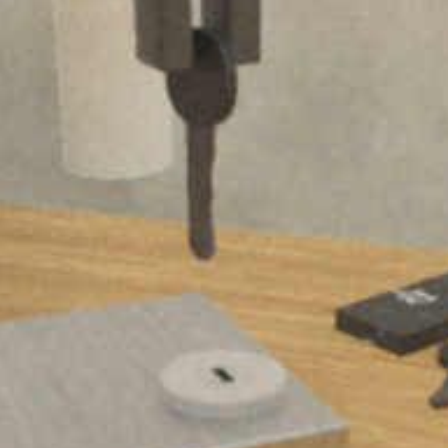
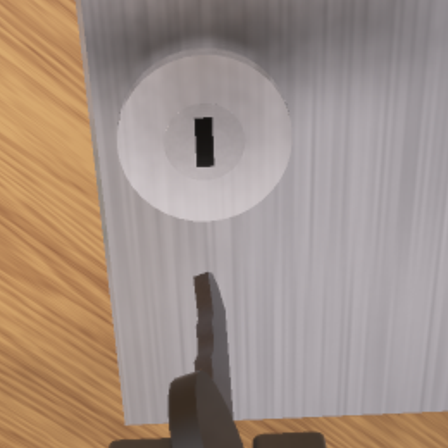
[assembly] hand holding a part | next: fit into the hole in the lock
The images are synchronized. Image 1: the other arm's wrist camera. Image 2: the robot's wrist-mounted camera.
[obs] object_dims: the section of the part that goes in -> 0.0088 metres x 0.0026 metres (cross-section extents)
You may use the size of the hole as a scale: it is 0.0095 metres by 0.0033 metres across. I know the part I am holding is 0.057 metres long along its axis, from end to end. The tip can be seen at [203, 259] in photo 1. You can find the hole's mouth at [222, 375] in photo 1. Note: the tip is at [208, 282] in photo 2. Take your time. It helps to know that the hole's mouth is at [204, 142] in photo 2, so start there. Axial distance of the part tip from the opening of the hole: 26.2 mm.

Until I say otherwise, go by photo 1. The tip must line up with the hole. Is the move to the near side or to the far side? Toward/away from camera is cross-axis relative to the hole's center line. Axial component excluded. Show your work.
Photo 1: tip at [203, 259], hole at [222, 375]
Photo 2: tip at [208, 282], hole at [204, 142]
Let g be the gap along the axis, d the offset away from photo 1's camera, and s the offset to the right in photo 1
s ≈ -4.5 mm
In photo 1 it looks 29.3 mm out along the axis: 0.91 g + 0.42 d = 29.3
In photo 2 it looks 22.7 mm out along the axis: 0.37 g + 0.86 d - 0.34 s = 22.7
Solving: g = 26.0 mm, d = 13.4 mm
=> Near side
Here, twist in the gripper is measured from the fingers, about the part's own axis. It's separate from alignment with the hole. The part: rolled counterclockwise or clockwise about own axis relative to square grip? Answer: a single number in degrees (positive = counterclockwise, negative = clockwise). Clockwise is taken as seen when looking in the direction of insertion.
19
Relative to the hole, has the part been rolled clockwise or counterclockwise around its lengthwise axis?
Counterclockwise
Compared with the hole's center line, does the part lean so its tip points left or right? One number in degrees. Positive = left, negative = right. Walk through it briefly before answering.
Tip at [203, 259]
50 mm back along its center line: [199, 56]
If it were straight, that would be at [199, 56]
The difference has a component of 0.0 px left
At about 4.24 px/mm, that's 0.0 / 4.24 = 0.0 mm
Its rear end leans asin(0.0 / 50) = 0° that way
=> 0
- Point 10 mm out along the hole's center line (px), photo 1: [222, 338]
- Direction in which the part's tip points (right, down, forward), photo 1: [0.02, 0.91, 0.41]
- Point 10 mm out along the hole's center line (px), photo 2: [205, 164]
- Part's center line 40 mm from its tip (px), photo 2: [215, 438]
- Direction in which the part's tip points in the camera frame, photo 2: [0.01, -0.55, 0.83]
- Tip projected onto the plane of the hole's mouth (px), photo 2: [204, 212]
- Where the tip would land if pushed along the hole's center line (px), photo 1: [205, 354]
